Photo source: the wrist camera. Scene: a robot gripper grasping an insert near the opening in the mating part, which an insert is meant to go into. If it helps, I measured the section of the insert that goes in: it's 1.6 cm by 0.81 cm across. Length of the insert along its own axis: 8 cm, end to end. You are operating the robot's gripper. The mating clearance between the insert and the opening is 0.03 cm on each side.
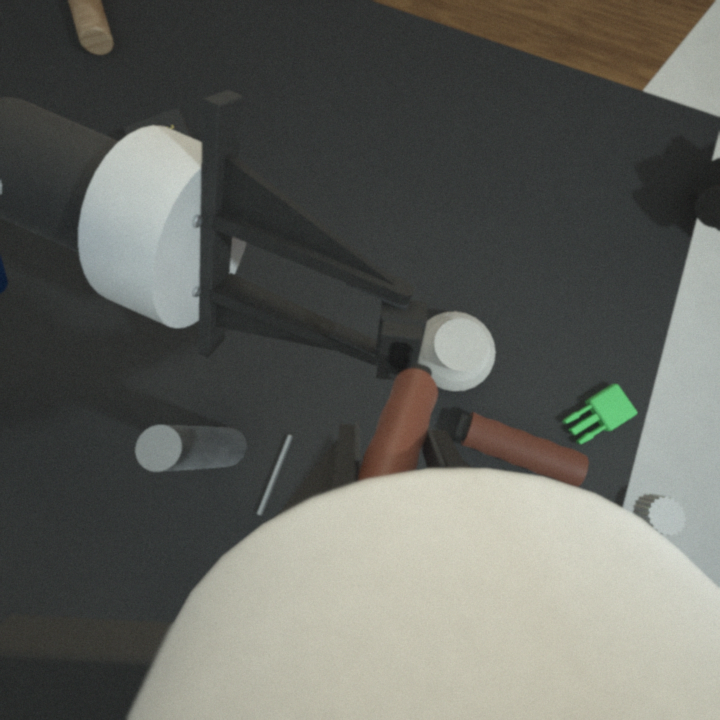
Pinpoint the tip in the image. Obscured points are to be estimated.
[418, 380]

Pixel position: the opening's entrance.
[398, 360]

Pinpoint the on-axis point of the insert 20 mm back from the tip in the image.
[405, 419]

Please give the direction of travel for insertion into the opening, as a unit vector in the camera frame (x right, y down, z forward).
[0.11, -0.66, 0.74]

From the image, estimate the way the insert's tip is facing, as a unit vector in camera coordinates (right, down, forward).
[0.32, -0.61, 0.73]

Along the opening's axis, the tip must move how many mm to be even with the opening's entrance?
10.0 mm

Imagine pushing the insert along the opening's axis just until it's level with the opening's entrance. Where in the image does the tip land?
[418, 361]

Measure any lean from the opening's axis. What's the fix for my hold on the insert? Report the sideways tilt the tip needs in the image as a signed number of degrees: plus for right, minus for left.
-12°

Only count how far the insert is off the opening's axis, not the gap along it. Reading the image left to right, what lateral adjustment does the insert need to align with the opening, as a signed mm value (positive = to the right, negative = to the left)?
-7.9 mm

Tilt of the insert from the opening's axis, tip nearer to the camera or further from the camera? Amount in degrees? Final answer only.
2° further

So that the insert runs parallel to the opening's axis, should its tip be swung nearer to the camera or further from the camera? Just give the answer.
nearer
